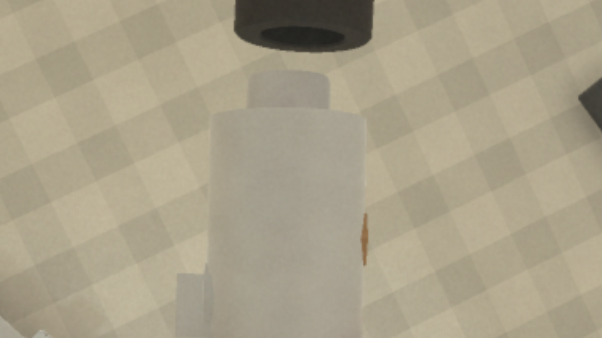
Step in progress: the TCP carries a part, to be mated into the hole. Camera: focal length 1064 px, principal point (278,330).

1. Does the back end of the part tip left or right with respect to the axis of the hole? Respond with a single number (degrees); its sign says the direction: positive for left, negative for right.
-2
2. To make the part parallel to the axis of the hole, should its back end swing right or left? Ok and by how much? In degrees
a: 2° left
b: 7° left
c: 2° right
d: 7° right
a
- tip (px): (288,78)
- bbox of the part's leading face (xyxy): [249, 69, 328, 85]
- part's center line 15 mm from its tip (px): (286,199)
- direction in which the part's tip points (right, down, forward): [0.02, -1.00, -0.04]
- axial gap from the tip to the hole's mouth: 5 mm
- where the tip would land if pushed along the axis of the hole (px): (290,35)
